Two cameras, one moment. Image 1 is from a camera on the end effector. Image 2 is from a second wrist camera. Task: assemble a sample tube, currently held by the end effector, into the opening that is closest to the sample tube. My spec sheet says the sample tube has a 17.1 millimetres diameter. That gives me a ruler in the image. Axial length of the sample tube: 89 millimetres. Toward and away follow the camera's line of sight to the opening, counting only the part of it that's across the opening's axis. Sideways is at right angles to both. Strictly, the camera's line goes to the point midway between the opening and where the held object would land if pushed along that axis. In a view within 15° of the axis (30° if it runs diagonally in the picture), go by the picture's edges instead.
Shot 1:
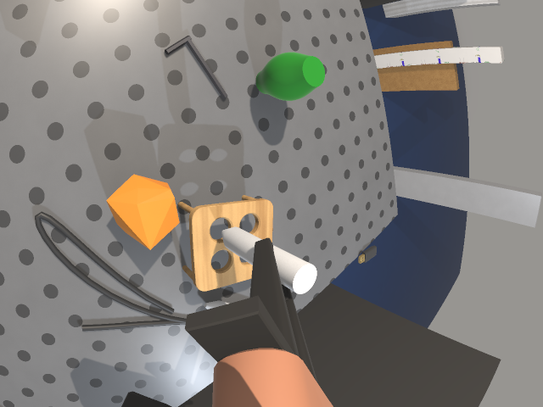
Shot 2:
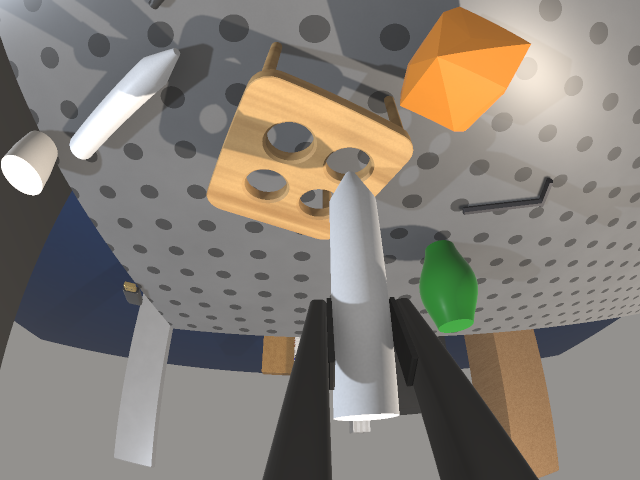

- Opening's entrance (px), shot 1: [221, 230]
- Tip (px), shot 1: [223, 232]
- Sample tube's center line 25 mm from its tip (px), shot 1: [240, 242]
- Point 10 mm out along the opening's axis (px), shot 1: [227, 233]
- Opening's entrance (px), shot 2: [348, 167]
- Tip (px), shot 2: [350, 175]
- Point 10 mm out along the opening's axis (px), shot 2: [350, 184]
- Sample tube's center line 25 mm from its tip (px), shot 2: [354, 224]
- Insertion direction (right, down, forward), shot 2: [-0.01, -0.81, 0.58]
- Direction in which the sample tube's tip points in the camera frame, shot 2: [-0.01, -0.81, 0.59]
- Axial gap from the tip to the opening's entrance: 5.7 mm
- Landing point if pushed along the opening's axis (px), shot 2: [349, 165]
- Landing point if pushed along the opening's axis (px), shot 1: [220, 230]
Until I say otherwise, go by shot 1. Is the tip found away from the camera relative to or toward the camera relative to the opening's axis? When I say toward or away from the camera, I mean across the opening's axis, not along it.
Toward
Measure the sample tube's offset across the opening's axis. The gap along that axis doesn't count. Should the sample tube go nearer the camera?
No
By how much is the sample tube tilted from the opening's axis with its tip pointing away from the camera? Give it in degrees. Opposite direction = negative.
0
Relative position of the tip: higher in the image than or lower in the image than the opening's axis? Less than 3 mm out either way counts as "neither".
neither
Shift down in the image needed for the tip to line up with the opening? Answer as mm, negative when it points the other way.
-0.6
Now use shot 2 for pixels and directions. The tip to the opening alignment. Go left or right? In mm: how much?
0.4 mm left
